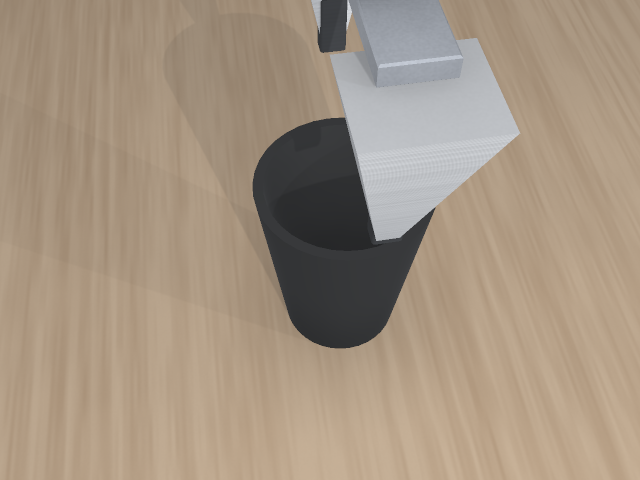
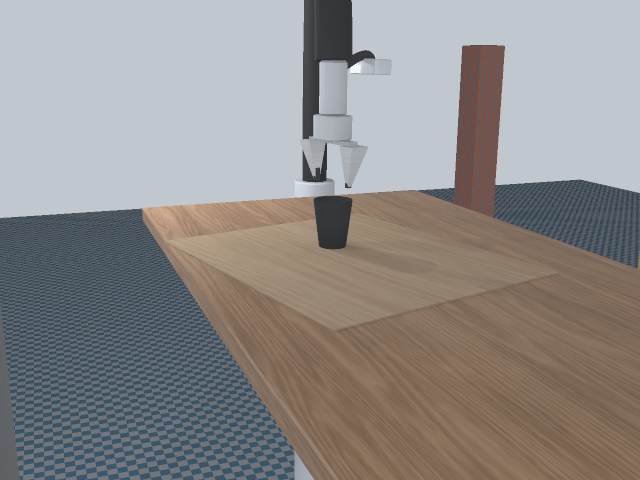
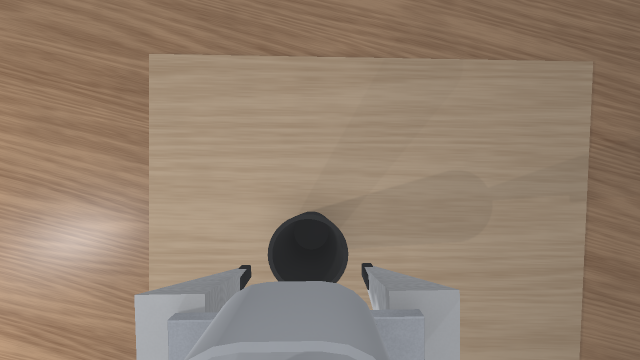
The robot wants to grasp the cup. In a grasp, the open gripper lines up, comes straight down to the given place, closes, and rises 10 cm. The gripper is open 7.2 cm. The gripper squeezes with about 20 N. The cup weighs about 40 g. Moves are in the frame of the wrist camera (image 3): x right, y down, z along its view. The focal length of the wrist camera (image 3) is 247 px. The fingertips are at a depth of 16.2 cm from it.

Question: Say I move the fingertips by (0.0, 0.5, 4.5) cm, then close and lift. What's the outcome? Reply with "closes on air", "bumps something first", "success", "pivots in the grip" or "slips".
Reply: success

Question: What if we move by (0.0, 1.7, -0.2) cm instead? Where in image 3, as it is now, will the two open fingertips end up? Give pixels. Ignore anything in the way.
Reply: (250, 298) and (361, 296)

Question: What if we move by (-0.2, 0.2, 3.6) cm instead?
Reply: (260, 256) and (350, 255)

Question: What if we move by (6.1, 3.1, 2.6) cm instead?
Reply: (340, 299) and (435, 298)

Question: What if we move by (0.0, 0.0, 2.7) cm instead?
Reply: (261, 257) and (355, 256)

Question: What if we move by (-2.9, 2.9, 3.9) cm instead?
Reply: (229, 288) and (317, 286)

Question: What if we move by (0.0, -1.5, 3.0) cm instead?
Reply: (262, 237) and (354, 236)
